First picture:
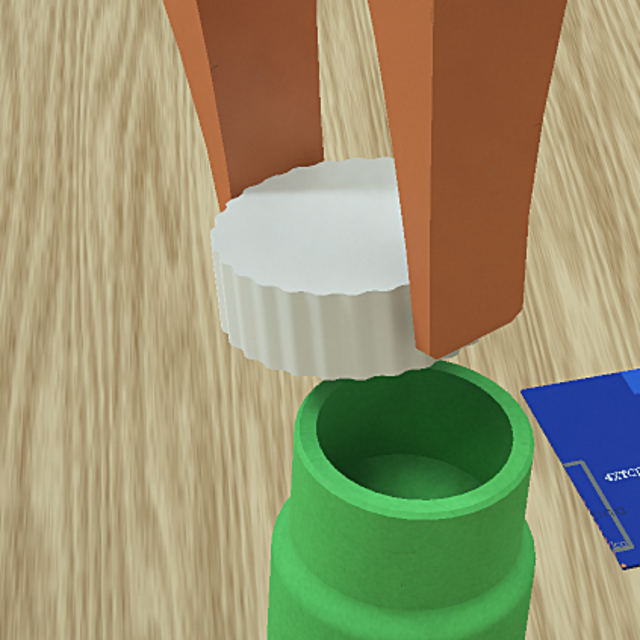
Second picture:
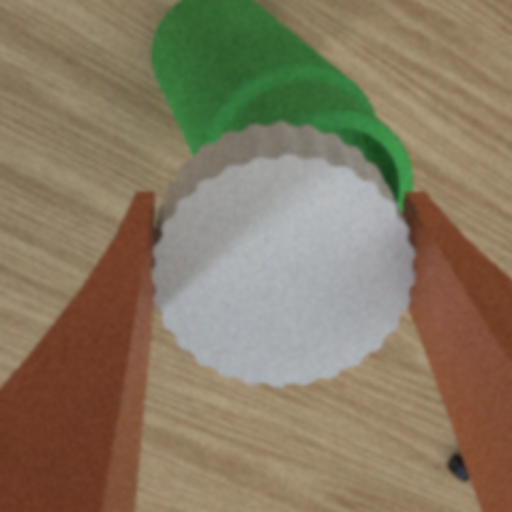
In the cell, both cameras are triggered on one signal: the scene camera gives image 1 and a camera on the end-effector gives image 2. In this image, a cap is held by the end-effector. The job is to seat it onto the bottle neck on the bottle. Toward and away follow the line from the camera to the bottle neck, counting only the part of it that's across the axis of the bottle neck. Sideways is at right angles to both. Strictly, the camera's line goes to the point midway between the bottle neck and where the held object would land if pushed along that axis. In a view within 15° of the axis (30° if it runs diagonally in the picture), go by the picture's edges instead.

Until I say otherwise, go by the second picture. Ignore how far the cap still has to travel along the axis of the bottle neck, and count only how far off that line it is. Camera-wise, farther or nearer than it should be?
Nearer

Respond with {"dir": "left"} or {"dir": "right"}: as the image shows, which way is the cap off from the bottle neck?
{"dir": "left"}

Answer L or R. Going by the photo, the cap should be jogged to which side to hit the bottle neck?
R

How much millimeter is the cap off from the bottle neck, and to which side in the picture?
11 mm to the left

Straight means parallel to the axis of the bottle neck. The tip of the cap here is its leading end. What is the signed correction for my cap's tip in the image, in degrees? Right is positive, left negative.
-10°

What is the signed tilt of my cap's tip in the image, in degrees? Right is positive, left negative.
10°

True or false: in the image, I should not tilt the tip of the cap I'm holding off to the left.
False
